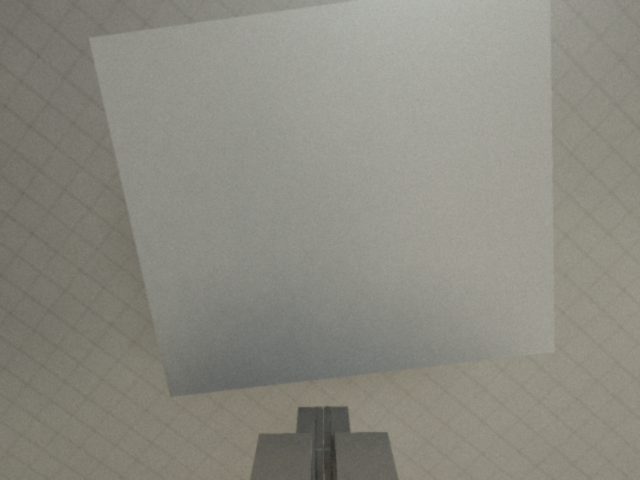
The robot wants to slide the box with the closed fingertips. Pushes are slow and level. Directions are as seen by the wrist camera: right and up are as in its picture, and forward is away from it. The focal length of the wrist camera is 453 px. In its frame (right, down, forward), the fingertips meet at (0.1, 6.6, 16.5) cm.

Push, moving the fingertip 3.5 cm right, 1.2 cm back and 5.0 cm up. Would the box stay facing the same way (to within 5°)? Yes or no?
No

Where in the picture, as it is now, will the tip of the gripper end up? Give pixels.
(425, 287)

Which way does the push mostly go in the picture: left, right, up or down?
up

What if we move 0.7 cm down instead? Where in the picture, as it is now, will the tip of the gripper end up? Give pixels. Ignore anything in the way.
(323, 439)

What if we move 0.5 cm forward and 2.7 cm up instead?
(323, 343)

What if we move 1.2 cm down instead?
(323, 452)

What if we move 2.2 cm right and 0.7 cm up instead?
(382, 401)
